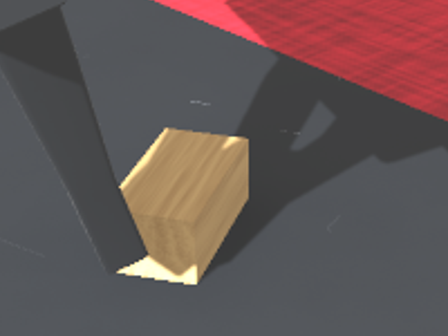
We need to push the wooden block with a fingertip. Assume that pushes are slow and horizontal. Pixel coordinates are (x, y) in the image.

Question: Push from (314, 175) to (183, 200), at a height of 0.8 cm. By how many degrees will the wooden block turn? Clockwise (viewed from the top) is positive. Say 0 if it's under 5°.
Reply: -37
